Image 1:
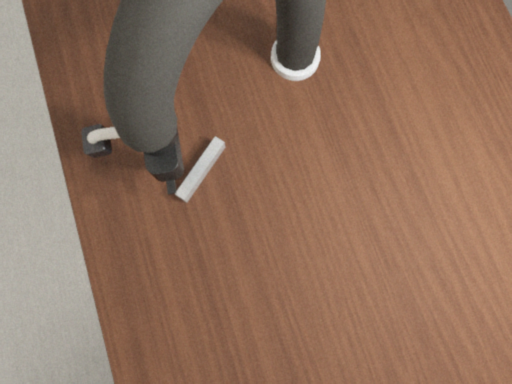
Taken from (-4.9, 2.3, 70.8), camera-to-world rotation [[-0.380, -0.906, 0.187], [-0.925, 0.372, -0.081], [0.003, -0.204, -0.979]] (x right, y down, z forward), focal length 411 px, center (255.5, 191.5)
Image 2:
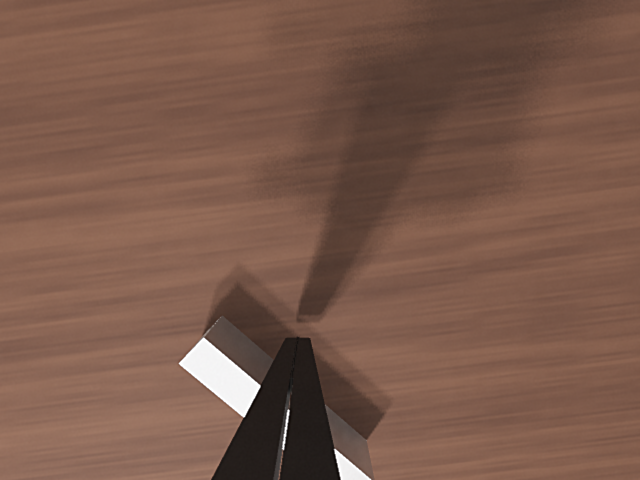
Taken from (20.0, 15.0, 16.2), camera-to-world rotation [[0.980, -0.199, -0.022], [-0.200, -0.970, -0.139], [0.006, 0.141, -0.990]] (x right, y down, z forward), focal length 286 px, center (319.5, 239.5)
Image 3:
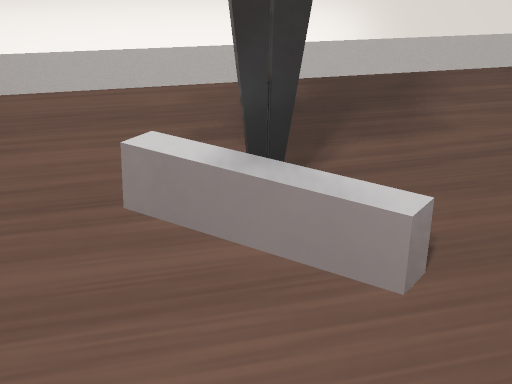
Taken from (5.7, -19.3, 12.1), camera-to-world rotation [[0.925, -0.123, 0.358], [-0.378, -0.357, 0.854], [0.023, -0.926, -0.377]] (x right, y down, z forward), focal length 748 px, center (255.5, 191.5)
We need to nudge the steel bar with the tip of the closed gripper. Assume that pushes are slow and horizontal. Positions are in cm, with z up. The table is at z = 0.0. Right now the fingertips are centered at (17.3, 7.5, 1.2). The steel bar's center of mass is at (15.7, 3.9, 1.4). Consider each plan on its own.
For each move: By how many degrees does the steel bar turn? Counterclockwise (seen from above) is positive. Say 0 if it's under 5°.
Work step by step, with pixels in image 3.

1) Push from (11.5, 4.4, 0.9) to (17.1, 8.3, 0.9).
Center of mass: (263, 203)
Path: (147, 225) to (253, 170)
Looking along the push, its line passes 2.8 cm left of the center of mass.
Pushing on the left turns it clockwise.
Answer: -43

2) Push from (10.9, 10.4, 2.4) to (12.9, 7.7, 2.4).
Center of mass: (263, 203)
Path: (95, 139) to (159, 154)
The line of the push goes through the center of mass.
That leaves almost no lever to turn it.
Answer: 0

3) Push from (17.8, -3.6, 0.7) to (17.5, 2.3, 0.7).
Center of mass: (263, 203)
Path: (426, 310) to (327, 230)
Looking along the push, its line passes 1.8 cm right of the center of mass.
Pushing on the right turns it counterclockwise.
Answer: 19

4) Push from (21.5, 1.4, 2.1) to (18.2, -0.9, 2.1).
Center of mass: (263, 203)
Path: (437, 191) to (393, 229)
Looking along the push, its line passes 5.4 cm left of the center of mass.
Pushing on the left turns it clockwise.
Answer: -17

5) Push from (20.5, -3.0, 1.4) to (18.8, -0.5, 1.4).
Center of mass: (263, 203)
Path: (489, 265) to (399, 240)
The line of the push goes through the center of mass.
That leaves almost no lever to turn it.
Answer: 0
